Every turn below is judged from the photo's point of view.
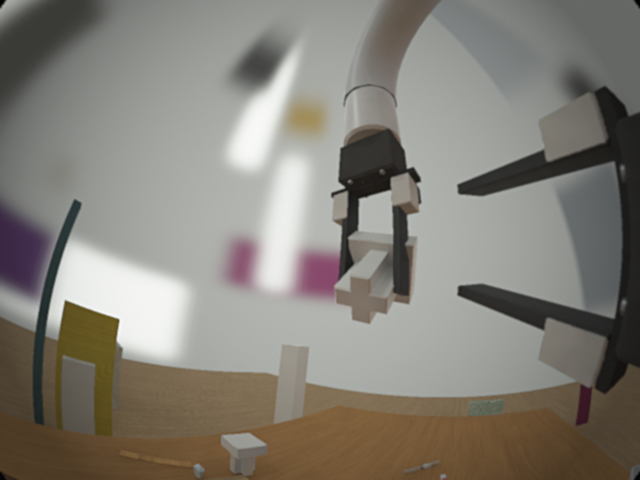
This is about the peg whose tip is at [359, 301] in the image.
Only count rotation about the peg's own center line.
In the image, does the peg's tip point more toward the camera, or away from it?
Toward
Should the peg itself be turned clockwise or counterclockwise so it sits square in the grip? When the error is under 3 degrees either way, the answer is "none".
Counterclockwise
